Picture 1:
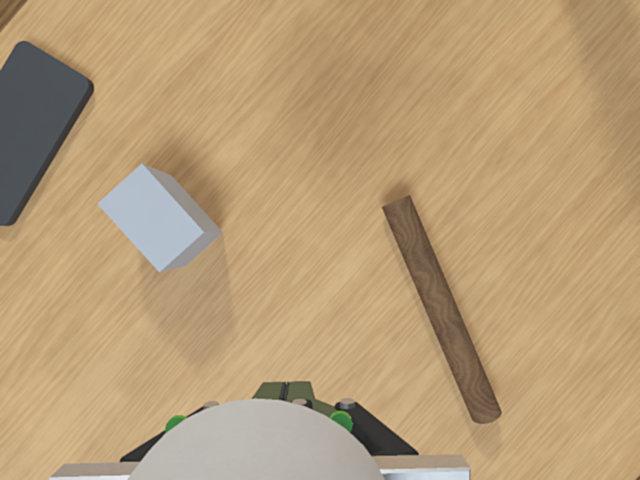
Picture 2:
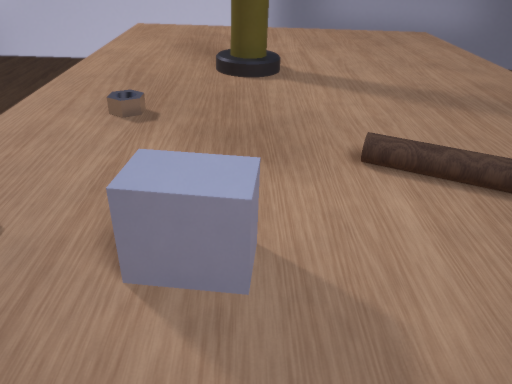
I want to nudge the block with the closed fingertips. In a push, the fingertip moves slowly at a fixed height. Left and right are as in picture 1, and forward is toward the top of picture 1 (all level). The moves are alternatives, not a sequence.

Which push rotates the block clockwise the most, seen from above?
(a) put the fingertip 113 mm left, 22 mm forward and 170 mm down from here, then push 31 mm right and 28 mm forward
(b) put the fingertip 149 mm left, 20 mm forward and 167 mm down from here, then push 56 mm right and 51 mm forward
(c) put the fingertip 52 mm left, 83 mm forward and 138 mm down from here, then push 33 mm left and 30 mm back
(c)
